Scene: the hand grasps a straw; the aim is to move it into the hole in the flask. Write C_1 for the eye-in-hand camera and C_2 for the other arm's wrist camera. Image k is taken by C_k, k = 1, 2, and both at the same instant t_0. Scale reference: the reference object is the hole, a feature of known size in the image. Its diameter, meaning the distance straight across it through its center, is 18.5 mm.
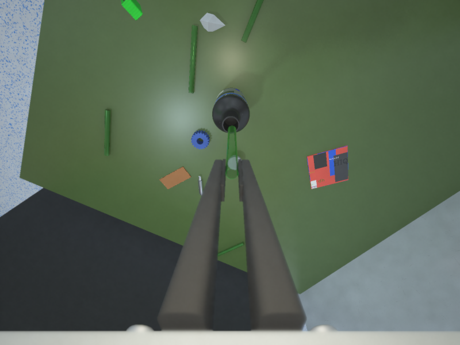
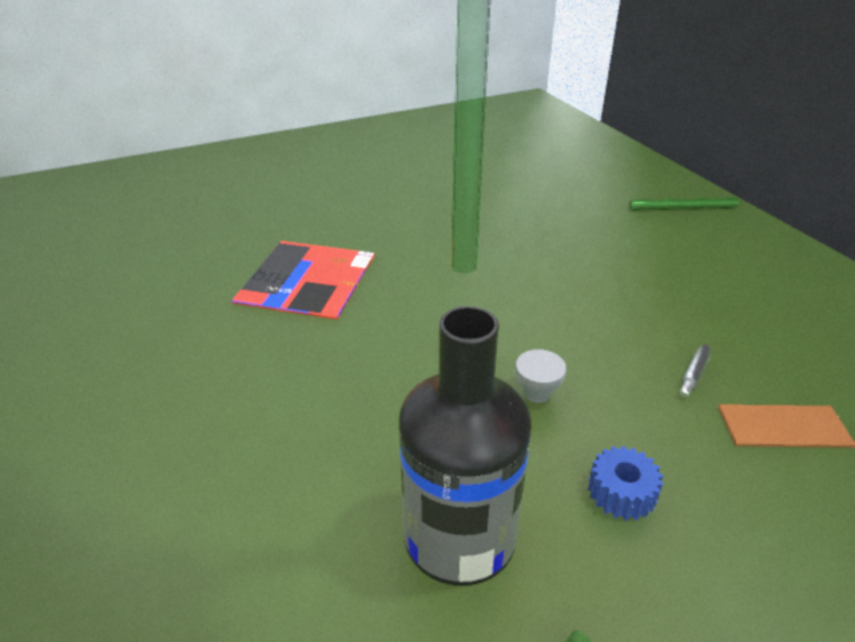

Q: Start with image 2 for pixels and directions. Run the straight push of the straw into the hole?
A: Yes. It's lined up and straight, so slide it straight in.
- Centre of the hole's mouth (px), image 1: (230, 125)
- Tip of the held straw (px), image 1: (232, 129)
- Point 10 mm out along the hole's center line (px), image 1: (230, 127)
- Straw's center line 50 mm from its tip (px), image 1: (232, 147)
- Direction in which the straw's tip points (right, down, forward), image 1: [0.00, -0.50, 0.87]
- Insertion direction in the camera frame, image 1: [0.00, -0.50, 0.87]
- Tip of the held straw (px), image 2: (464, 266)
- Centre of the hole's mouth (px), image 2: (469, 323)
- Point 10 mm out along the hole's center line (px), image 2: (470, 300)
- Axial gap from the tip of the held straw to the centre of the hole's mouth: 25.3 mm
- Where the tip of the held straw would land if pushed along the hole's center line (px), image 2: (462, 325)
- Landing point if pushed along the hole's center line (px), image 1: (232, 123)
